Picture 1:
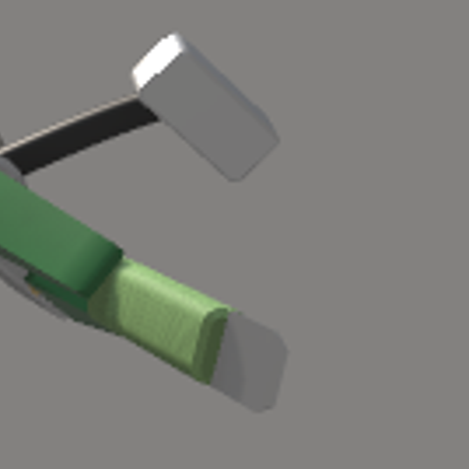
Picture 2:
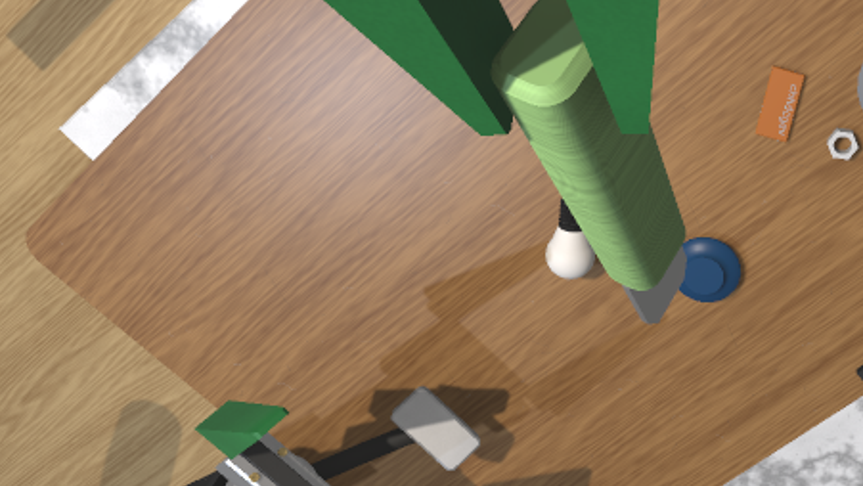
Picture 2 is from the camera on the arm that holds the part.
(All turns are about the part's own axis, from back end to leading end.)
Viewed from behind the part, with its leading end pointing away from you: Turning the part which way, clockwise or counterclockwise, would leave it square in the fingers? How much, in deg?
27 degrees counterclockwise
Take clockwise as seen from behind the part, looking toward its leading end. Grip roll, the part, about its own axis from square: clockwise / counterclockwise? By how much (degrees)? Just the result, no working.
27 degrees clockwise
